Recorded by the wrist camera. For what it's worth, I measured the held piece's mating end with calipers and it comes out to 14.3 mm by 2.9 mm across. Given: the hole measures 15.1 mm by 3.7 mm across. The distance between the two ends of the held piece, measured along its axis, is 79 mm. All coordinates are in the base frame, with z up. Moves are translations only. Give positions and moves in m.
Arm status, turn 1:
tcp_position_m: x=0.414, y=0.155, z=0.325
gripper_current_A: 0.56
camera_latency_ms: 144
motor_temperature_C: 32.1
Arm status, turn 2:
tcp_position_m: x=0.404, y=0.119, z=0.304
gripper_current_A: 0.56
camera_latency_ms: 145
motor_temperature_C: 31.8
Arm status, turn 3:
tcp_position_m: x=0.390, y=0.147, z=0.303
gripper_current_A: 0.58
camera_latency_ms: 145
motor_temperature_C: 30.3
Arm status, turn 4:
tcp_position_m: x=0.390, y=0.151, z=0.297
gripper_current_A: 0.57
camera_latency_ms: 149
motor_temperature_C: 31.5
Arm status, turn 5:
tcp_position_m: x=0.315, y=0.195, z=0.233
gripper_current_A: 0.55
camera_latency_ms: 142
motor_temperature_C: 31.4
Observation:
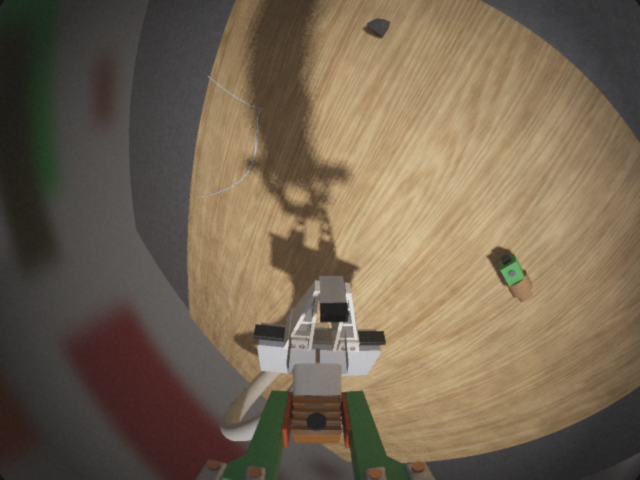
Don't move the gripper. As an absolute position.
x=0.315, y=0.195, z=0.233
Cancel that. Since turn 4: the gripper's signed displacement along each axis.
x=-0.075, y=0.044, z=-0.064
